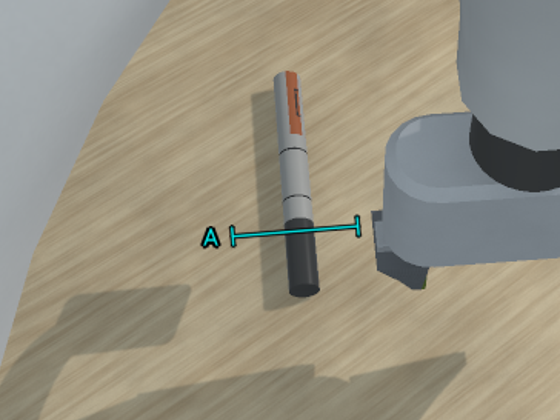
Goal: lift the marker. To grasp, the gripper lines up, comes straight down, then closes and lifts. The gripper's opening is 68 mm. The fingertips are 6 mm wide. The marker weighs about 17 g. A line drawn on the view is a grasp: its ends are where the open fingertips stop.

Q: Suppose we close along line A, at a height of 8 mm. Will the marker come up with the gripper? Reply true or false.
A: true
